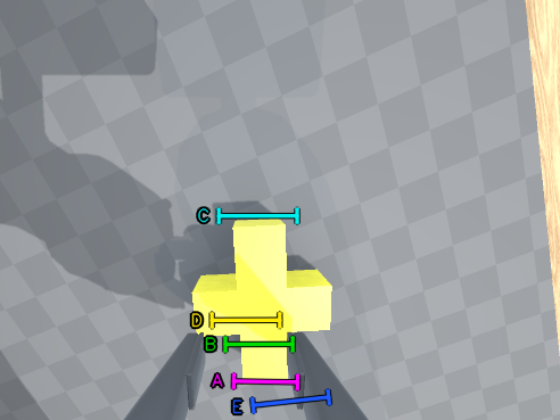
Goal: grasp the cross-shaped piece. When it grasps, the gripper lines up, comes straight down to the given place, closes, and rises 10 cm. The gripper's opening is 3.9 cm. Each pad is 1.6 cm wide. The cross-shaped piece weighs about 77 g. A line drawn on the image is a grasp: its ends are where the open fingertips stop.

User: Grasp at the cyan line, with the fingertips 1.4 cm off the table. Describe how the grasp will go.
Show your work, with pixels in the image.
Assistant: Open fingertips: [218, 216] and [297, 215]
Way in: clear.
The fingers overlap it by 1.3 cm from their tips.
Width at the pads: 2.3 cm
Once gripped, the pads press on it head-on.
Weight: about 77 g
Center of mass: [261, 300], 4.2 cm horizontally from the middle of where it's gripped
The pads can hold that.
Answer: It's held firmly, and lifts cleanly.
